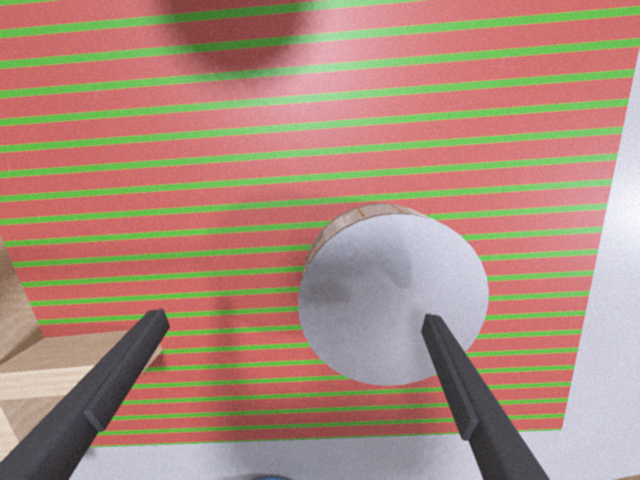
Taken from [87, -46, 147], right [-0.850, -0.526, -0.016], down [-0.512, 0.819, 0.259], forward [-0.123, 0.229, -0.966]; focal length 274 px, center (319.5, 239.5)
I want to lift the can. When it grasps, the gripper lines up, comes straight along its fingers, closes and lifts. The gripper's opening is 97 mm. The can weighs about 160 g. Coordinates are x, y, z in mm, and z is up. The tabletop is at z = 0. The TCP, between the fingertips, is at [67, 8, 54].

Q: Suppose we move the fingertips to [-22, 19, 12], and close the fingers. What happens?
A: The fingers miss it, and close on air.
